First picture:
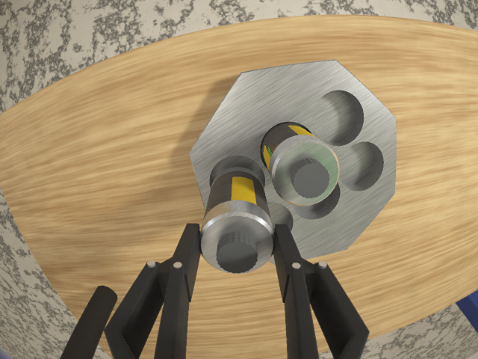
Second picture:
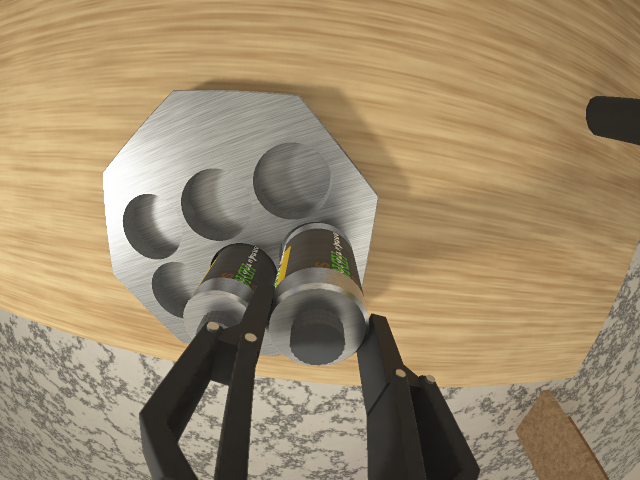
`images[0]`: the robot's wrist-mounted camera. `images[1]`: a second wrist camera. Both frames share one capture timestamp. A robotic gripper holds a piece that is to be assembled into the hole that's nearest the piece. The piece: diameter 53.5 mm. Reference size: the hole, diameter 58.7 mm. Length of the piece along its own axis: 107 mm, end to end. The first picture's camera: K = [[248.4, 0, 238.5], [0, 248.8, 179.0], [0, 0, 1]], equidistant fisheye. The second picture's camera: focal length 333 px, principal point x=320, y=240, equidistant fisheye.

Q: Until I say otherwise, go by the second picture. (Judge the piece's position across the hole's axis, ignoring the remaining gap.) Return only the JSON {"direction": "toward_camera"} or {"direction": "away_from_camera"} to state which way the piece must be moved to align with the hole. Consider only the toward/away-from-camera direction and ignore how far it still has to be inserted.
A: {"direction": "away_from_camera"}
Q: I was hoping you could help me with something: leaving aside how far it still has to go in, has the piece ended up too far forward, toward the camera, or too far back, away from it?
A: forward
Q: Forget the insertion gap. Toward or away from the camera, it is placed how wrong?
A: Too much toward the camera
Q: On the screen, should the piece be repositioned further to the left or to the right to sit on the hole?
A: It should be repositioned further to the left.
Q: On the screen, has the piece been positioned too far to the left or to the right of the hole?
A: It has been positioned too far to the right.
